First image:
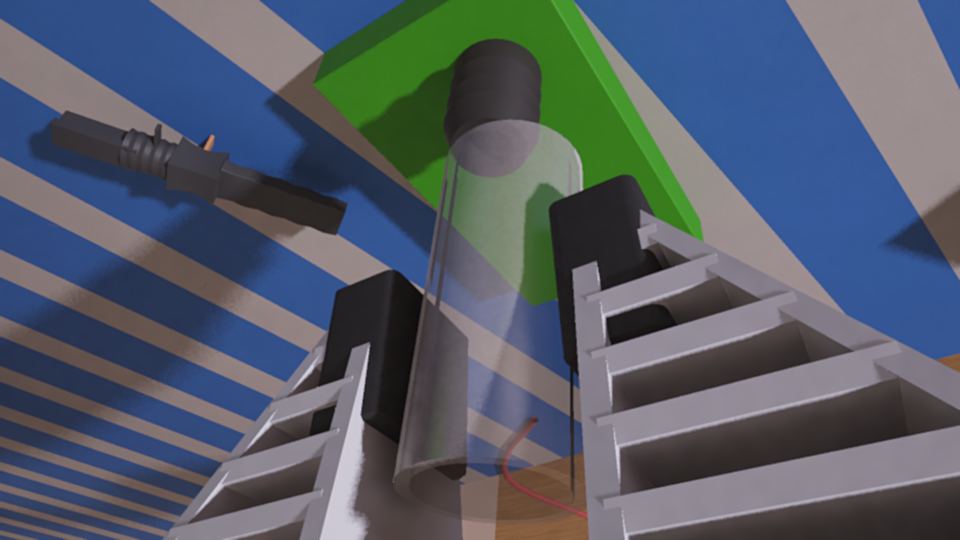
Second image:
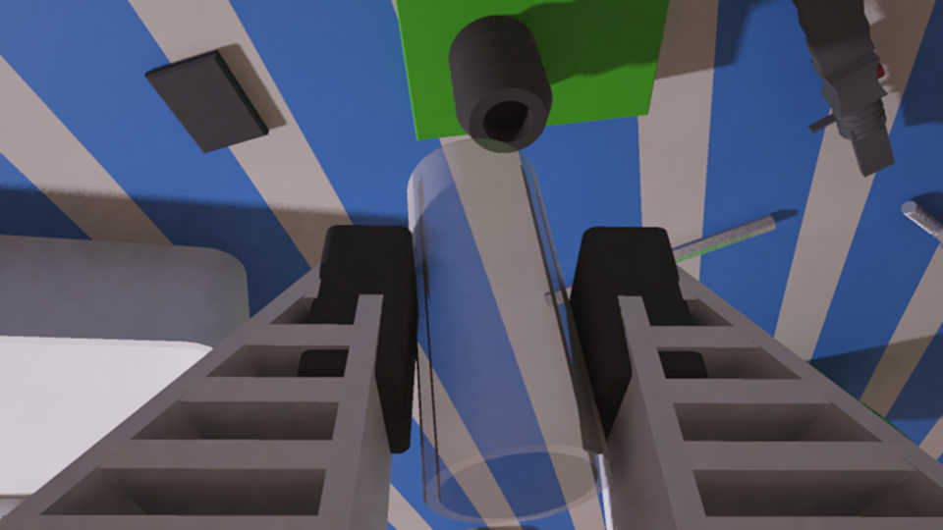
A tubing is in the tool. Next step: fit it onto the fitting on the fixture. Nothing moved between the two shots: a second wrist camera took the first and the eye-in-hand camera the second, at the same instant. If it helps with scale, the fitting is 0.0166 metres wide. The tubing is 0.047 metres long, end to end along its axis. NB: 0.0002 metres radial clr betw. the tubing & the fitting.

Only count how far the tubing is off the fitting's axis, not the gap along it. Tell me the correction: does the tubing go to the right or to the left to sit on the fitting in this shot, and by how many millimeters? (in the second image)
To the right, 7.6 millimeters
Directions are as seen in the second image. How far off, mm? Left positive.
7.6 mm
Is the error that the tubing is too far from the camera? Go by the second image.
Yes
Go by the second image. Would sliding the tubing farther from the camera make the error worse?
Yes
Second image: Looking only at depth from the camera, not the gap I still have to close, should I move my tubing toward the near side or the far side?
Toward the near side.
